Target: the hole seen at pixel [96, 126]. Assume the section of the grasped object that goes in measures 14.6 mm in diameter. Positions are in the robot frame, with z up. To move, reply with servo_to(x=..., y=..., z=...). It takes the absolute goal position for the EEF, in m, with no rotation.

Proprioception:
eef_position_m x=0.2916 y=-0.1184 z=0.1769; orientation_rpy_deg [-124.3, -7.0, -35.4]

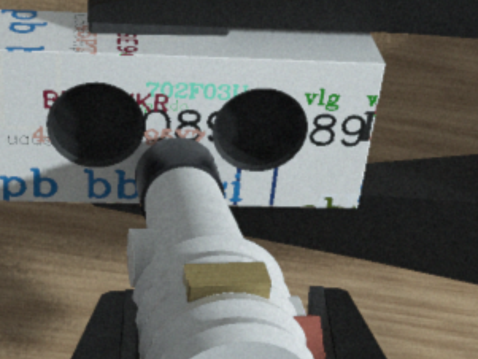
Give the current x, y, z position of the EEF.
x=0.2916 y=-0.1184 z=0.1769
